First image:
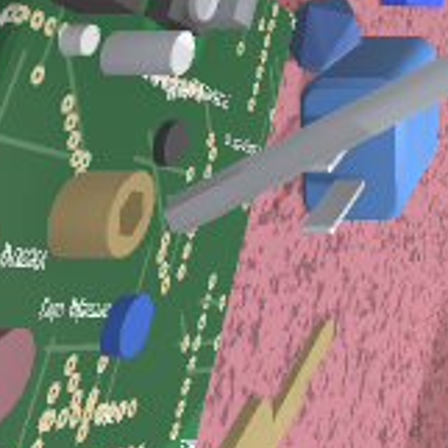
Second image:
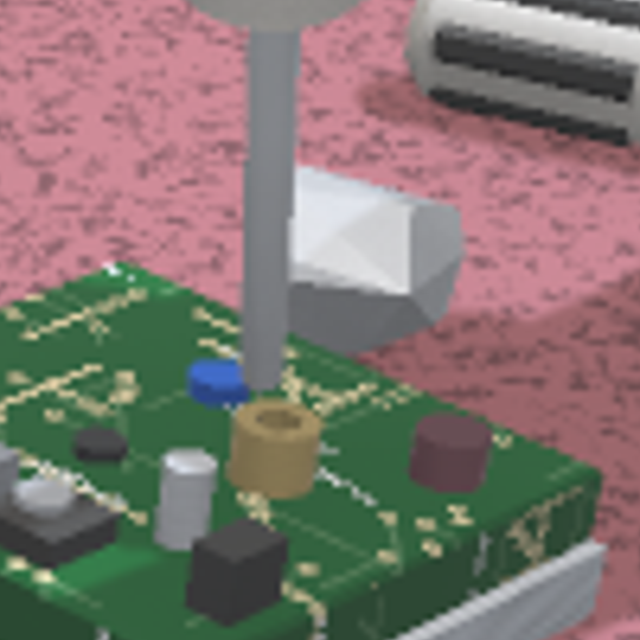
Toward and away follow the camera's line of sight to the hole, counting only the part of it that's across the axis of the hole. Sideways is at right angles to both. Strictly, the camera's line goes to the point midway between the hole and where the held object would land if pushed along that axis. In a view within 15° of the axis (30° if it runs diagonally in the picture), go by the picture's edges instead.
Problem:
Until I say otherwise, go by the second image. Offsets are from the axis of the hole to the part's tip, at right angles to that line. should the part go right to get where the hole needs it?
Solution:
yes
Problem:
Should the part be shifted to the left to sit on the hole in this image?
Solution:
No
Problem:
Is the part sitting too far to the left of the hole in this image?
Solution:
Yes
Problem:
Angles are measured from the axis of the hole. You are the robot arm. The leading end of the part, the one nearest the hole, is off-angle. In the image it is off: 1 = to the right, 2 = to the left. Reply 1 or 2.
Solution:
1
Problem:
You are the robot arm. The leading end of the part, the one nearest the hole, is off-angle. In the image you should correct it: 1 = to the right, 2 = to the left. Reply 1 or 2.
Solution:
2
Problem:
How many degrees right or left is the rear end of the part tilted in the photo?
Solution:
4° left.
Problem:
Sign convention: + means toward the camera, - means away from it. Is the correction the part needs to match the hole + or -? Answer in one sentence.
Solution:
The correction is +.
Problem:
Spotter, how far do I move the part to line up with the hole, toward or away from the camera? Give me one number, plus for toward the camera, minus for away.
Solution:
+2 mm
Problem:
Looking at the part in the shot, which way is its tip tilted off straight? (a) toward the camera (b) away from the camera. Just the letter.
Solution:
b
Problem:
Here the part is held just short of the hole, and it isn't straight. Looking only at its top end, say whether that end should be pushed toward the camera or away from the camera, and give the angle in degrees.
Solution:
Away from the camera, 27°
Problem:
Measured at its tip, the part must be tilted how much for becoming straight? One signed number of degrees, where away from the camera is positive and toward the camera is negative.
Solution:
-27°
